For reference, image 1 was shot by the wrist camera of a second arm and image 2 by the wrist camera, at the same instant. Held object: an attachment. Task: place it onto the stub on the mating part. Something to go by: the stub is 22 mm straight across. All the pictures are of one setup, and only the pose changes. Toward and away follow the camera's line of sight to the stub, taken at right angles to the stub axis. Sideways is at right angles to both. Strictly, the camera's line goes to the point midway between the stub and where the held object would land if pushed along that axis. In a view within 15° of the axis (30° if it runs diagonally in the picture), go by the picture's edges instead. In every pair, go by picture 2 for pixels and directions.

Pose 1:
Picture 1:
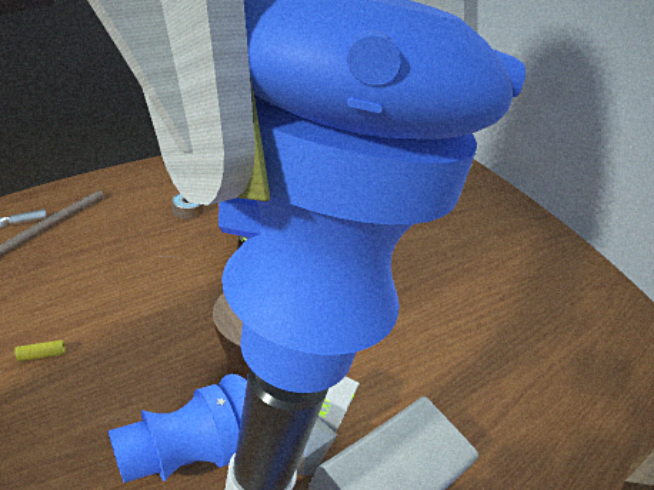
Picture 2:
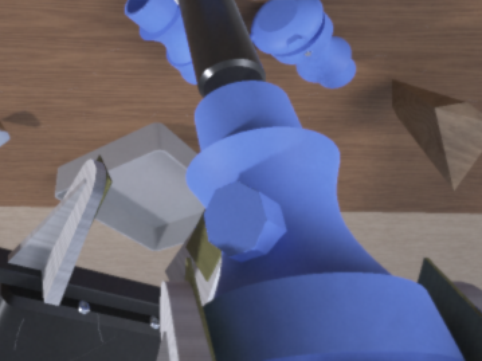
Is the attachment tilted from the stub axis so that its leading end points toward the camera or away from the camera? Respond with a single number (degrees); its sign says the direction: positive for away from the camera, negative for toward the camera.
0.0

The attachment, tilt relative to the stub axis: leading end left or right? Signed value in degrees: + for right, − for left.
0.0

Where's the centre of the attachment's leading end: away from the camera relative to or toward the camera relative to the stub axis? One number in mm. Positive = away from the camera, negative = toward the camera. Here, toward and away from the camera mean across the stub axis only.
0
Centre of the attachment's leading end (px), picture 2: (240, 111)
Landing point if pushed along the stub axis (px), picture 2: (232, 86)
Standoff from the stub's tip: 10 mm

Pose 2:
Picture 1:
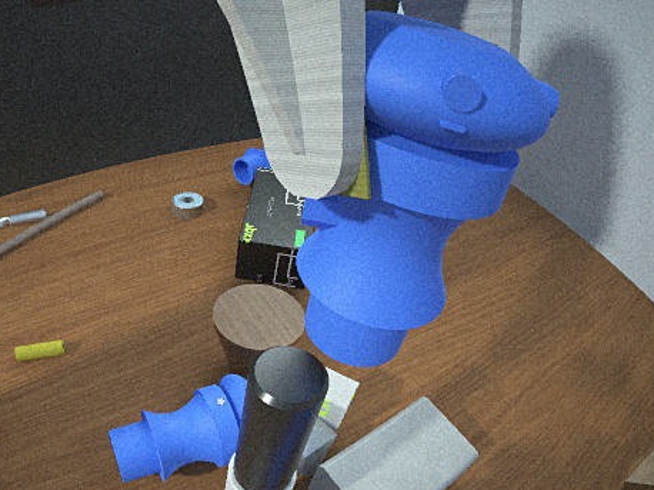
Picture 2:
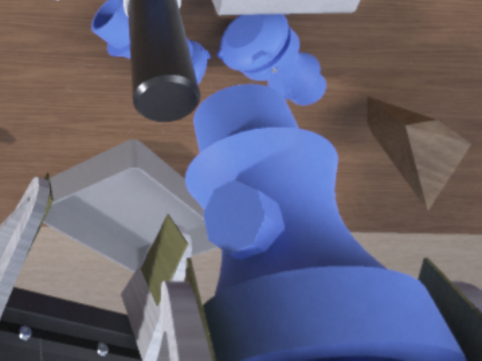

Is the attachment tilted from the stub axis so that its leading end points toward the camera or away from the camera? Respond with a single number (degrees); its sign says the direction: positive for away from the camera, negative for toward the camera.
0.0

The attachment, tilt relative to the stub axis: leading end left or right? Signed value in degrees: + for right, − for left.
0.0
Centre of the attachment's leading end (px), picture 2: (239, 116)
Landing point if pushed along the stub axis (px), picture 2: (234, 101)
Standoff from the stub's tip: 6 mm

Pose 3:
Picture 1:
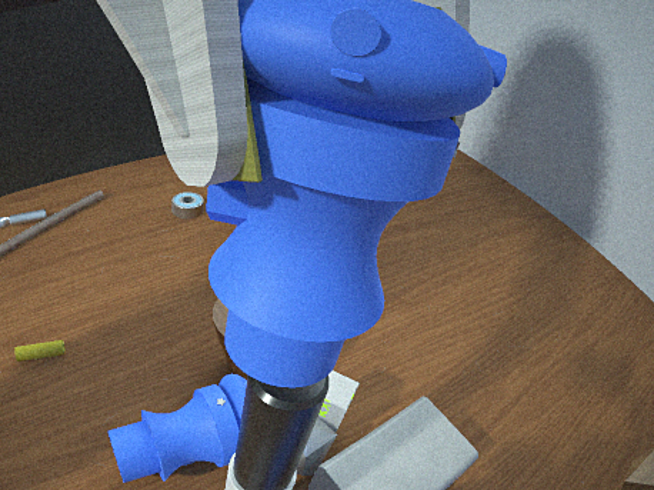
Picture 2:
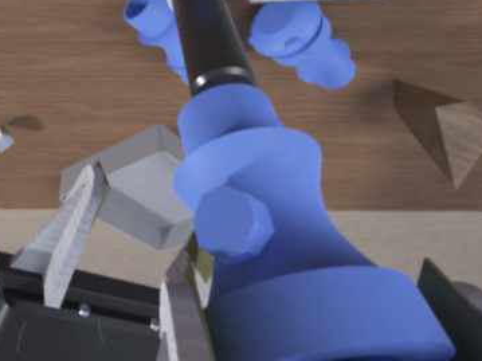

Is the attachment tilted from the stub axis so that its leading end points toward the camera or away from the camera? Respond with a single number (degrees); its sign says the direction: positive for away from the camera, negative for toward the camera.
0.4

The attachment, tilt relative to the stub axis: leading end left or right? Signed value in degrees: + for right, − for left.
-4.5

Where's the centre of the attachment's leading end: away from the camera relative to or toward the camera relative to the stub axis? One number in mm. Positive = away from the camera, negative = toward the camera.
-3
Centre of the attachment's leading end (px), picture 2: (223, 115)
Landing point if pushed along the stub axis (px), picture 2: (215, 89)
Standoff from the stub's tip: 11 mm

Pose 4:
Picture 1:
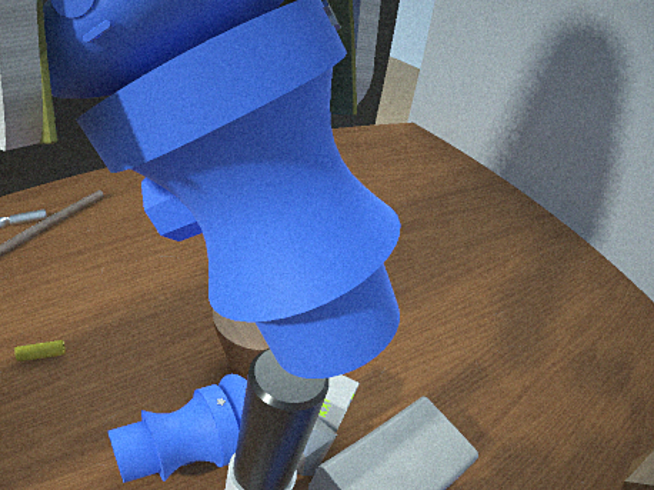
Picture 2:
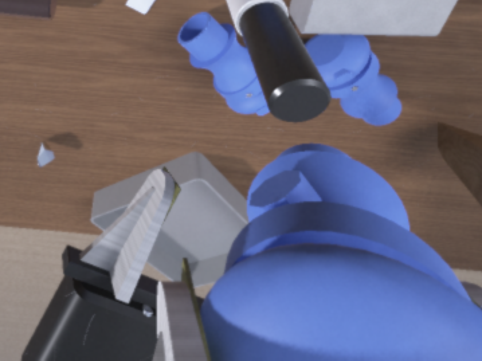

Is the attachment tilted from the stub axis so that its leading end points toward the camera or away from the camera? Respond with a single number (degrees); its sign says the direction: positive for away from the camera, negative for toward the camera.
32.3

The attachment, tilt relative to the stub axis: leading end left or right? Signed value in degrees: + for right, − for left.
5.1

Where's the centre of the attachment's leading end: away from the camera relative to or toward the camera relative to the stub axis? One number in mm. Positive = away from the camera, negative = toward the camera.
8
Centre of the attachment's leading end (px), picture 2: (316, 184)
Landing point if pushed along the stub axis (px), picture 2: (291, 123)
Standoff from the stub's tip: 26 mm
